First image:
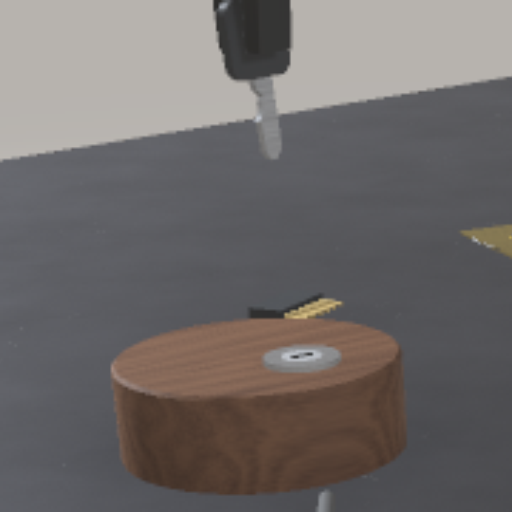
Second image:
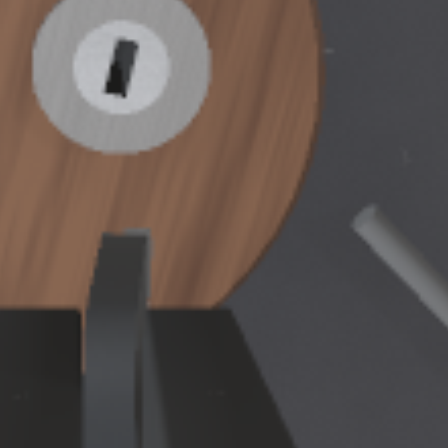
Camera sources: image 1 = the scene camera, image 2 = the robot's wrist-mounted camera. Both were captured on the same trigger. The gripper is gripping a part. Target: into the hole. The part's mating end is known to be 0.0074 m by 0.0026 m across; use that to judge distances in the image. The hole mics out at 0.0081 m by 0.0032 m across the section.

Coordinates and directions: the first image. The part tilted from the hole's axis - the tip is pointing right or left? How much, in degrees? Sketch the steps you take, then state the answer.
Tip at (271, 159)
20 mm back along its center line: (262, 92)
If it were straight, that would be at (266, 92)
The difference has a component of 4.2 px left
At about 3.31 px/mm, that's 4.2 / 3.31 = 1.3 mm
Its back end leans asin(1.3 / 20) = 4° that way, so its tip points right
So: Right, 4°
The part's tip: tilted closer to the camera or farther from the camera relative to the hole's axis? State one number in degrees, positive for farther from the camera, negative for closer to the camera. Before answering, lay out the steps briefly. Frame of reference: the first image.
If it were straight, the part would be seen about 80° from end-on
It's seen about 83° from end-on
Its back end leans 83 - 80 = 3° farther from the camera, so its tip points closer to the camera
So: -3
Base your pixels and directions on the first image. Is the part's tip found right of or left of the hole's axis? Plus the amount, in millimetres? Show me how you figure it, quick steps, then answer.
Tip at (271, 159), hole at (301, 355)
Gap along the axis ≈ 63.5 mm
Pushed straight in, it lands at (288, 359)
Its miss has a component of 13.5 px left
Scale that way ≈ 3.12 px/mm
Offset = 13.5 / 3.12 = 4.3 mm
So: Left, 4.3 mm
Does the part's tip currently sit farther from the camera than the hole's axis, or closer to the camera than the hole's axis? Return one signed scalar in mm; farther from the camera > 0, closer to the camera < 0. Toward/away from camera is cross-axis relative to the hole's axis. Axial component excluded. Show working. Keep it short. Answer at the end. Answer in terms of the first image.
The first image: tip at (271, 159), hole at (301, 355)
The second image: tip at (138, 253), hole at (121, 67)
Let g be the gap along the axis, d the offset away from the first image's camera, and s the offset to the right in the first image
s ≈ -4.3 mm
In the first image it looks 60.2 mm out along the axis: 0.96 g + 0.27 d = 60.2
In the second image it looks 18.6 mm out along the axis: 0.21 g - 0.76 d - 0.62 s = 18.6
Solving: g = 63.7 mm, d = -3.4 mm
So: -3.4
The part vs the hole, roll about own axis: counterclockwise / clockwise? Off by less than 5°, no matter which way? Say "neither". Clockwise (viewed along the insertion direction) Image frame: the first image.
Counterclockwise
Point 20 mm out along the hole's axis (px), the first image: (296, 294)
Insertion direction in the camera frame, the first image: [0.02, 0.90, 0.42]
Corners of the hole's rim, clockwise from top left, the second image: (117, 37), (139, 42), (125, 97), (103, 92)
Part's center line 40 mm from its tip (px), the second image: (114, 430)
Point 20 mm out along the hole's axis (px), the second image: (126, 100)
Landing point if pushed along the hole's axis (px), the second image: (119, 105)
